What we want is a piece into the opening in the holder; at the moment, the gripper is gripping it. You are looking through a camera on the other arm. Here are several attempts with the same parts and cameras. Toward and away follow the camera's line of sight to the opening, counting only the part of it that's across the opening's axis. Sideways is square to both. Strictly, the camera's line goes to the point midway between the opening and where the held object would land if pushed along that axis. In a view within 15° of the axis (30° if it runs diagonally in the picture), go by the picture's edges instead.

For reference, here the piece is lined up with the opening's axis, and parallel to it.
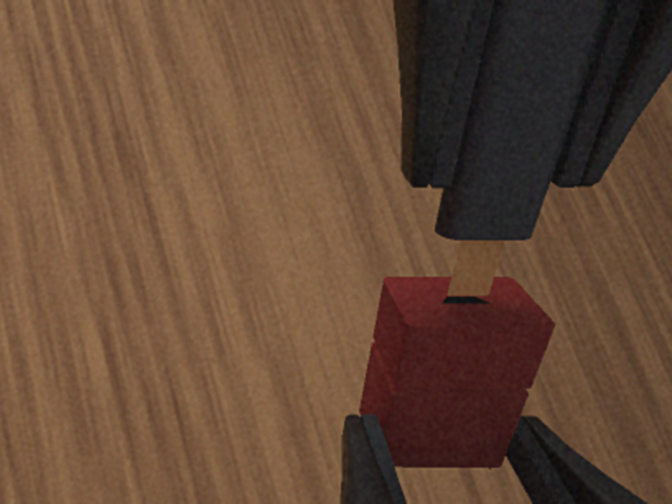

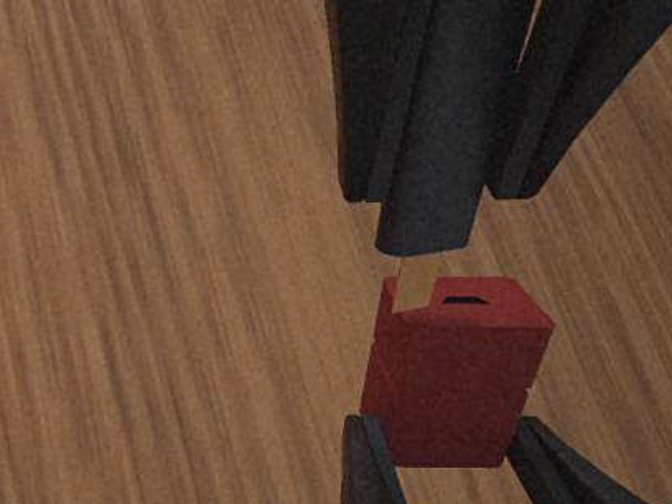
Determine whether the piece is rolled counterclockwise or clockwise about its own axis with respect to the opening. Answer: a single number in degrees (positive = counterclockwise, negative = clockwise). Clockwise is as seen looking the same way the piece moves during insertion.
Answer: 20

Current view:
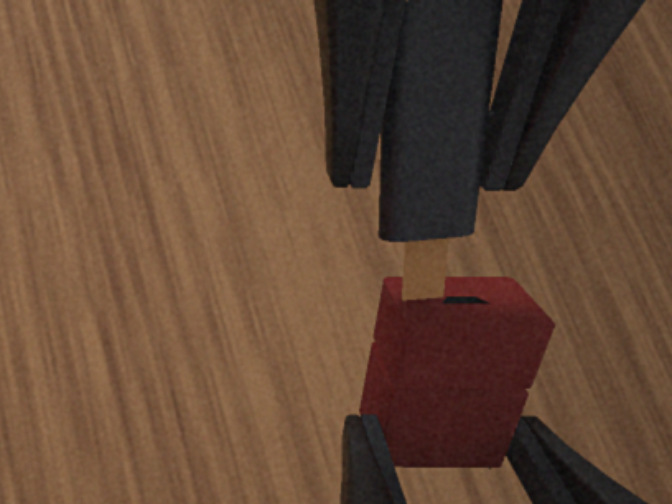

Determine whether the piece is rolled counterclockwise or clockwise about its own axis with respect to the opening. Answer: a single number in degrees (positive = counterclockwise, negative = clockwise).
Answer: 0

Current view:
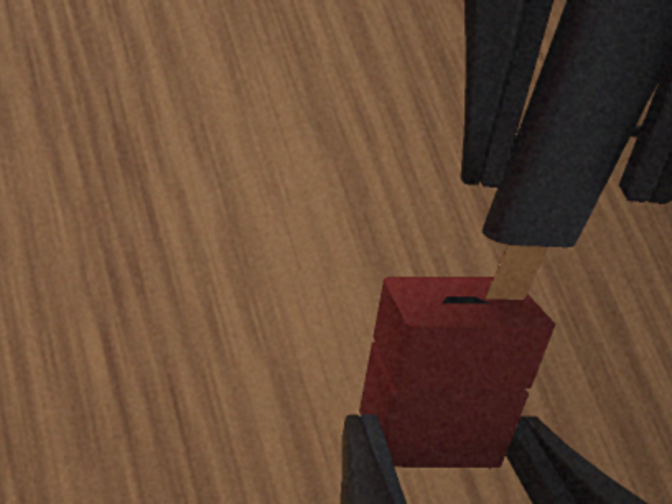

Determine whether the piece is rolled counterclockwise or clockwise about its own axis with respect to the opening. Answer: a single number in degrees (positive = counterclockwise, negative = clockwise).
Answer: 5

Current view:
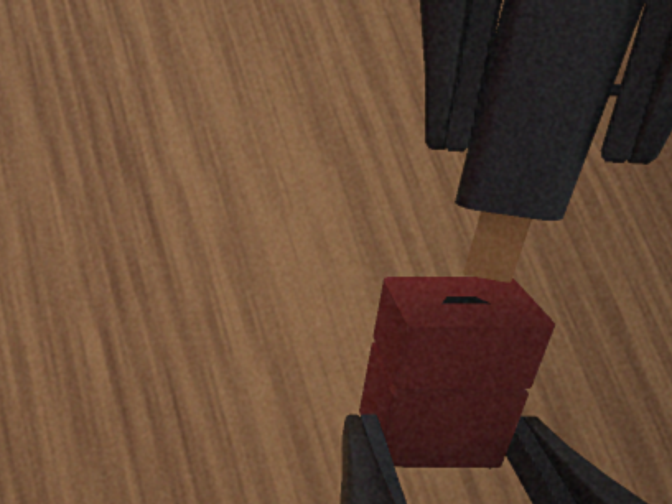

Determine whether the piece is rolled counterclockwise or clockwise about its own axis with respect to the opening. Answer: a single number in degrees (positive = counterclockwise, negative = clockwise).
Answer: -24

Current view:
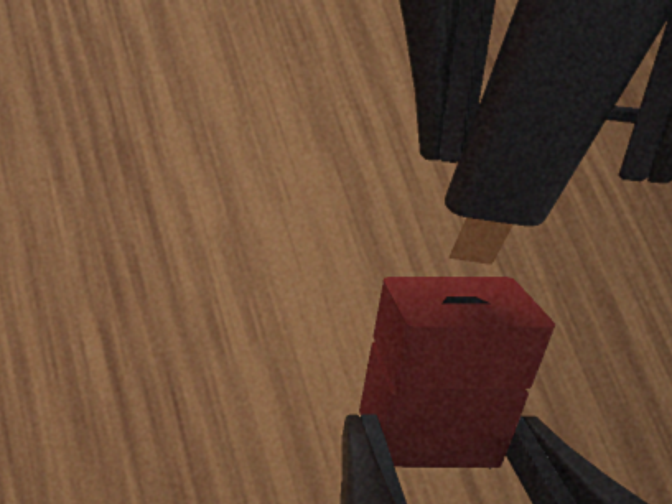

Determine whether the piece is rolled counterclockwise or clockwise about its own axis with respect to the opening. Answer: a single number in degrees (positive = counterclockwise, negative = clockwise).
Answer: -14

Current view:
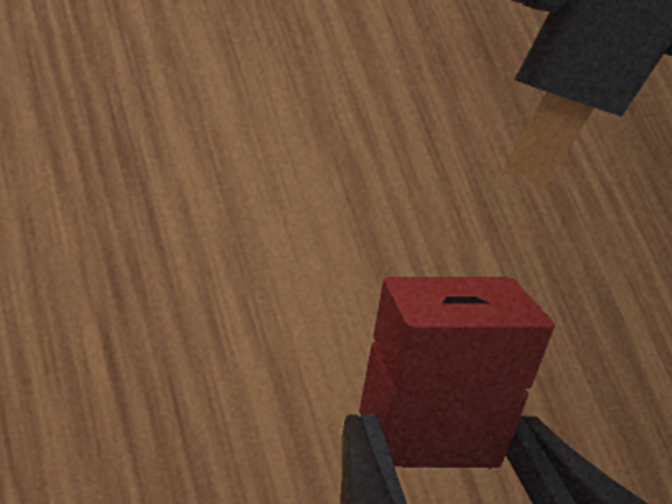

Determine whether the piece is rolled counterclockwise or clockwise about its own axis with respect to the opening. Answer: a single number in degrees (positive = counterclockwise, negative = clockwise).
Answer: -3

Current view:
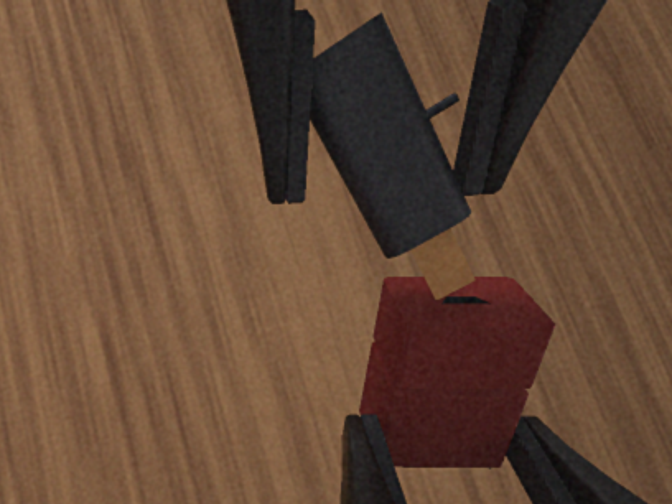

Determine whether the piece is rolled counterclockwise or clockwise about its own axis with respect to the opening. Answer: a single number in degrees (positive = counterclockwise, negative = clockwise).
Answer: -1
